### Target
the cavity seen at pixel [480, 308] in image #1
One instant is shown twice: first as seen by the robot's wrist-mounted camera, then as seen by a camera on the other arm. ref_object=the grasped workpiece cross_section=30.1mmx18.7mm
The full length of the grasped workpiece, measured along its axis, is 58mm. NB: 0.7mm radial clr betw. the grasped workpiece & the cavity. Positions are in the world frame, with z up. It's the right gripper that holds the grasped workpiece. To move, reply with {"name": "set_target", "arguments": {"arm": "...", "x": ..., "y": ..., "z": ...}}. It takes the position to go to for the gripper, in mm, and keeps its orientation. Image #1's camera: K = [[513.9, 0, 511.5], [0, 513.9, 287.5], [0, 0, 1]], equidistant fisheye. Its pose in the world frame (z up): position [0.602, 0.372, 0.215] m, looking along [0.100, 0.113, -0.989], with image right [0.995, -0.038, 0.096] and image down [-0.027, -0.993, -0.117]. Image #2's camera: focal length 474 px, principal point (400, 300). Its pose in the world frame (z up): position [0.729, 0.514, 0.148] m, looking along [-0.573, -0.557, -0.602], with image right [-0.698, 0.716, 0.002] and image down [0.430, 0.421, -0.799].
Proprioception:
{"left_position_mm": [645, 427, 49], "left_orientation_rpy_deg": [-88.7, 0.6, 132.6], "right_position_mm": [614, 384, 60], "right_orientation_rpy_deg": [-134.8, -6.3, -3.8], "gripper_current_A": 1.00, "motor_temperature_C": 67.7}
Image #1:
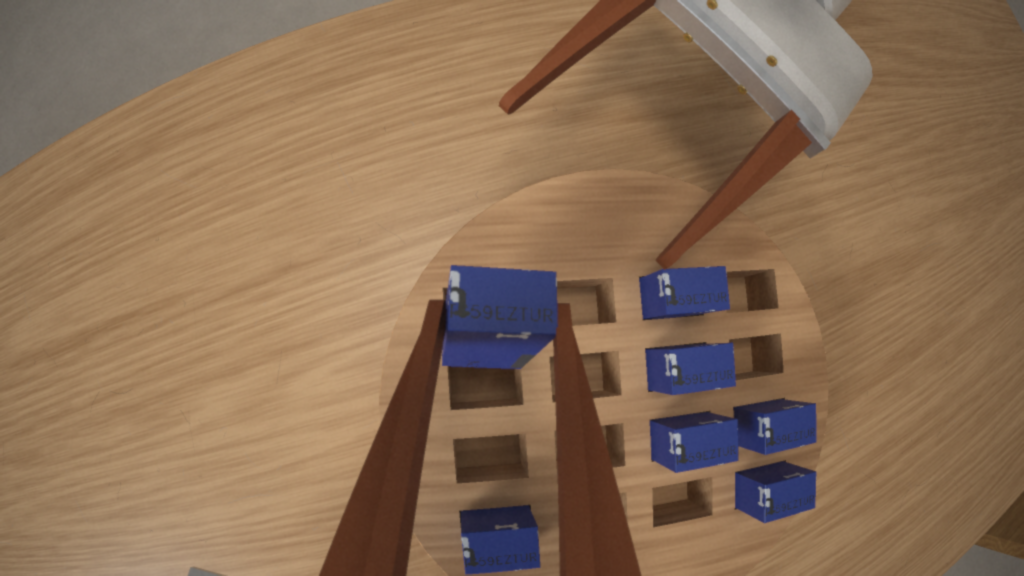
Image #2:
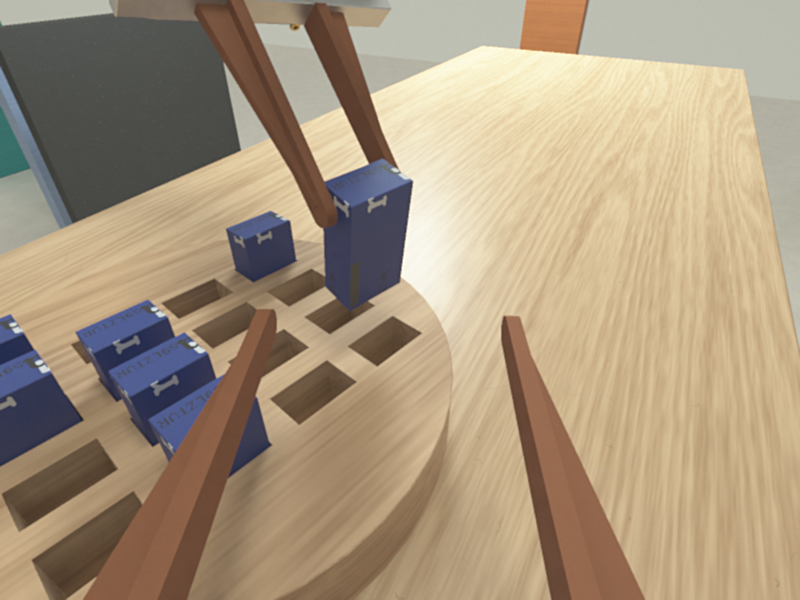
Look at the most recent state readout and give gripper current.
1.00 A
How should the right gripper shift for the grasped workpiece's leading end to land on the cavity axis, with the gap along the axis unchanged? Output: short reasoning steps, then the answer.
Now at [614, 384, 60]
Move by [1, 15, 0]
x: 614 + 1 = 615
y: 384 + 15 = 399
z: 60 + 0 = 60
So: {"name": "set_target", "arguments": {"arm": "right", "x": 615, "y": 399, "z": 60}}
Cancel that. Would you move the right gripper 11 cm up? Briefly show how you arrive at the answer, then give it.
Now at [614, 384, 60]
Move by [0, 0, 110]
x: 614 + 0 = 614
y: 384 + 0 = 384
z: 60 + 110 = 170
So: {"name": "set_target", "arguments": {"arm": "right", "x": 614, "y": 384, "z": 170}}
